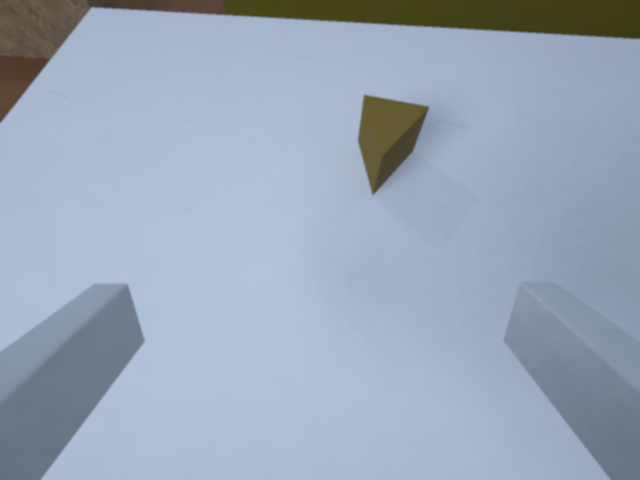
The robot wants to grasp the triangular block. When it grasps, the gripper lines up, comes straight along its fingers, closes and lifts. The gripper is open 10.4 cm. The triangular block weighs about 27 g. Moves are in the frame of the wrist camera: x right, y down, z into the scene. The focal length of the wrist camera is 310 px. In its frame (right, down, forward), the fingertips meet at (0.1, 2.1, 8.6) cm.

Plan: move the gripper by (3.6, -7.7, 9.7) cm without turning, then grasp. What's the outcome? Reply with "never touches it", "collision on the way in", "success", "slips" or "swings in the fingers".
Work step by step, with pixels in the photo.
Open fingertips: (294, 144) and (470, 143)
Their height above the table: 2.4 cm
Way in: clear.
The fingers overlap it by 2.4 cm from their tips.
Width at the pads: 2.4 cm
Once gripped, the pads press on it about 25° from head-on.
Weight: about 27 g
Center of mass: (386, 141)
The pads can hold that.
Answer: success

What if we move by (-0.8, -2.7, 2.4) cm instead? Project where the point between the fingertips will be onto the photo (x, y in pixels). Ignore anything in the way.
(301, 221)

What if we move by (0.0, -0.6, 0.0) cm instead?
(323, 293)

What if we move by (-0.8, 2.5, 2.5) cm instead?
(299, 366)

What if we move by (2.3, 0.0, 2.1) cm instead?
(388, 299)

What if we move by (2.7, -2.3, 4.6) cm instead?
(384, 234)
